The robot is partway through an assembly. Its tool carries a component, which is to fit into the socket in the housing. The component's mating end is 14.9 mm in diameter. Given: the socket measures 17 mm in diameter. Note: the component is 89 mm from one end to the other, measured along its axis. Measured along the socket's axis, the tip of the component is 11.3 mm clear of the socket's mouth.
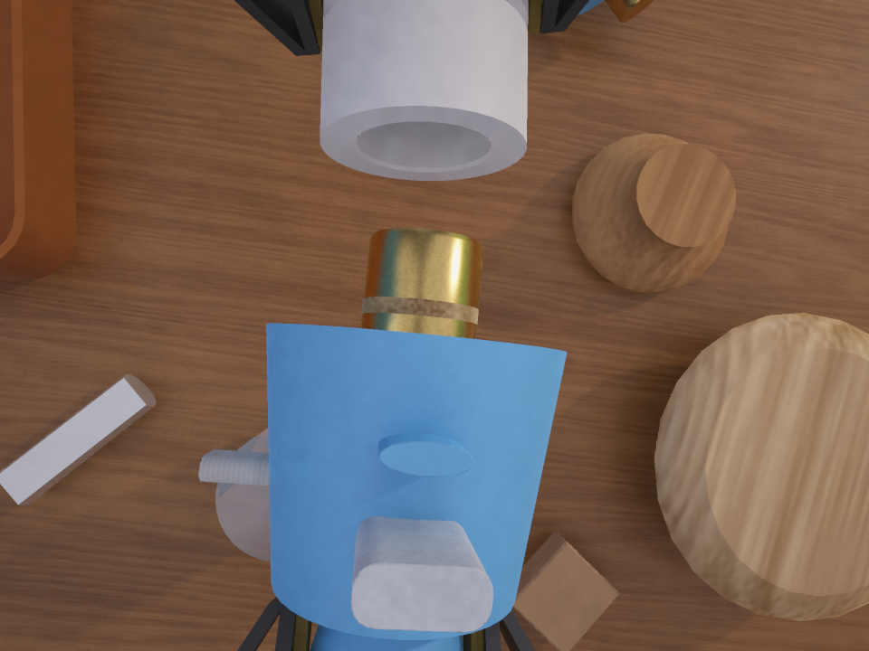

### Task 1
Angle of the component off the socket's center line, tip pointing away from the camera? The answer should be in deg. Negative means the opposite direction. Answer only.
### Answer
1

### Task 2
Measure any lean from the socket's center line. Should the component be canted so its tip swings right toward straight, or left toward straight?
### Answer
Left

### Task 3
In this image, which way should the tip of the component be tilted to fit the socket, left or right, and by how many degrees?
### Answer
Left, 4 degrees

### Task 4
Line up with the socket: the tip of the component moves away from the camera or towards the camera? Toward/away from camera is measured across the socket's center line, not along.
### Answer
towards

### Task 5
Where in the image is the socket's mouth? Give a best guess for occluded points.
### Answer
(423, 150)

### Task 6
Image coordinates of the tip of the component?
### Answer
(427, 241)

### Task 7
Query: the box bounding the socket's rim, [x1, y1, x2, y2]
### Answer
[357, 123, 490, 171]

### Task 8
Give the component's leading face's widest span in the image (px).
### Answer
108 px

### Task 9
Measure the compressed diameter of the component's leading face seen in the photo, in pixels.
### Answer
22 px

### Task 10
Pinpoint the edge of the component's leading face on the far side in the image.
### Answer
(426, 251)

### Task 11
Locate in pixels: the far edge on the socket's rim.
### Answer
(423, 171)

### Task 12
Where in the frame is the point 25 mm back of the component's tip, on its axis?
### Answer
(409, 432)

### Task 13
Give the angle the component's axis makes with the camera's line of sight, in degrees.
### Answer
78°

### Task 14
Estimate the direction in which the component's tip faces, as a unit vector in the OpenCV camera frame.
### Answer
[0.09, -0.99, 0.06]

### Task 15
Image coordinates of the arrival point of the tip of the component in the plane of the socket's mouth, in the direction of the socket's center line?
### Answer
(428, 156)

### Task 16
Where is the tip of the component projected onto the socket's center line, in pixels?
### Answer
(422, 237)

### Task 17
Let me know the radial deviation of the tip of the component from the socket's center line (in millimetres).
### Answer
2 mm
